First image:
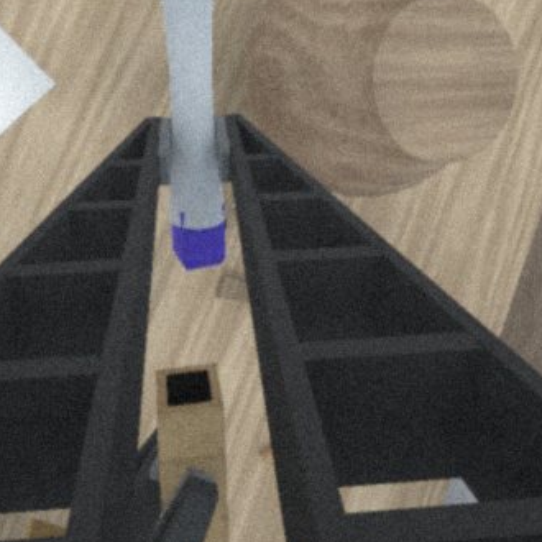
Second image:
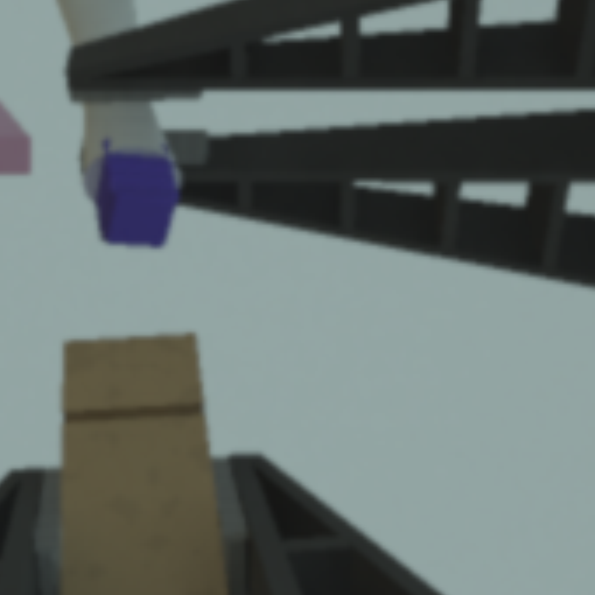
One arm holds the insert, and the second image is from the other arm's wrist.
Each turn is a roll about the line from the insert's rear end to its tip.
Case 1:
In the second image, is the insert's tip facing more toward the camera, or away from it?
Toward
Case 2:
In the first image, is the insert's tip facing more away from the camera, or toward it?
Away
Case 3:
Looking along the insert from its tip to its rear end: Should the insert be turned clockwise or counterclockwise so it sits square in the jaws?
Counterclockwise
